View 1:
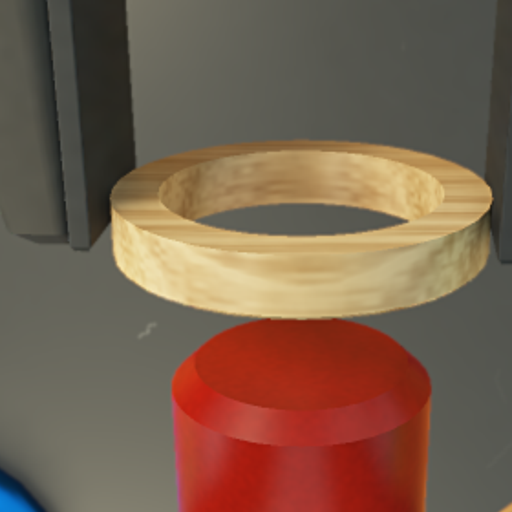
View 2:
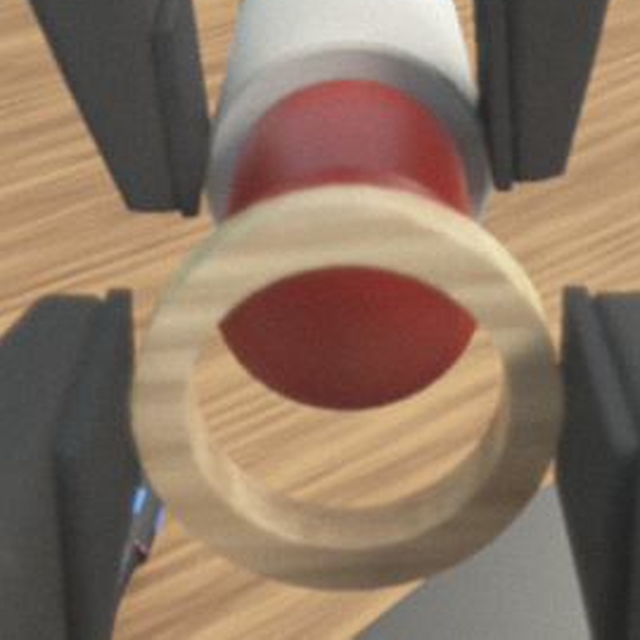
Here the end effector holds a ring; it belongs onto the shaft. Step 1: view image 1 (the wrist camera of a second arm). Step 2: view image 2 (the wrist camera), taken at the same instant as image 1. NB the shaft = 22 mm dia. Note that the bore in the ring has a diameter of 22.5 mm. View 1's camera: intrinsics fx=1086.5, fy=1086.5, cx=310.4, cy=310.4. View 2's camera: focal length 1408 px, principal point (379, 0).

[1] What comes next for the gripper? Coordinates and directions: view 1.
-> It's lined up and straight, so slide it straight on.

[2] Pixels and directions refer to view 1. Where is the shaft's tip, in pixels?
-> (301, 359)

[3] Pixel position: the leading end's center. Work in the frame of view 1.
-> (301, 245)

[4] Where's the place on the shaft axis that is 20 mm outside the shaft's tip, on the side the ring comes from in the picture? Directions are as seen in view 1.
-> (301, 125)

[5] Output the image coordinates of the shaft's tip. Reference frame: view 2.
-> (348, 304)

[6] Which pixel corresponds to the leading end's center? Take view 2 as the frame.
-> (348, 373)

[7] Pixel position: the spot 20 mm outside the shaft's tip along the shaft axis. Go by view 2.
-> (348, 454)

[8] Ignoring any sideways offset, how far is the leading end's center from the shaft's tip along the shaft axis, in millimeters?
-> 10.2 mm

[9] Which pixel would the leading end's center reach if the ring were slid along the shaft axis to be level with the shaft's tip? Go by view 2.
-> (348, 304)

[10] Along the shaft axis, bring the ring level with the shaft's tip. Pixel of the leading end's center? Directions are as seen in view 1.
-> (301, 359)
